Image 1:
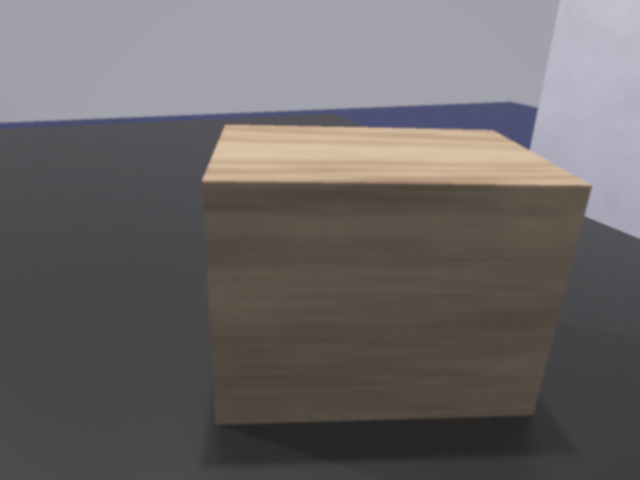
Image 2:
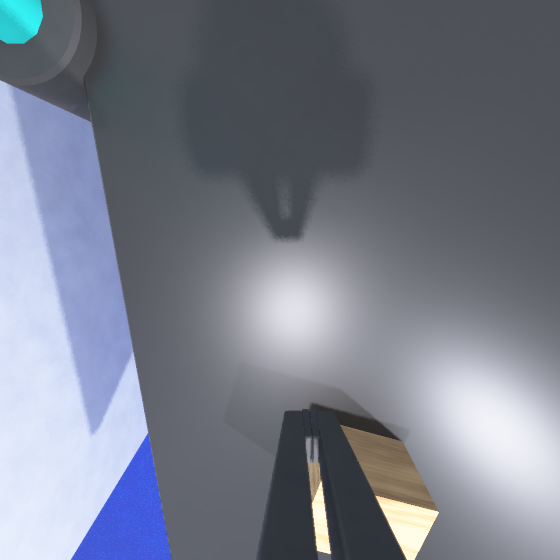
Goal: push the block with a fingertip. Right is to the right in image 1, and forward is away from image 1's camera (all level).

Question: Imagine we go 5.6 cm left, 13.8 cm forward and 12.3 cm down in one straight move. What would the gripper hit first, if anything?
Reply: The block
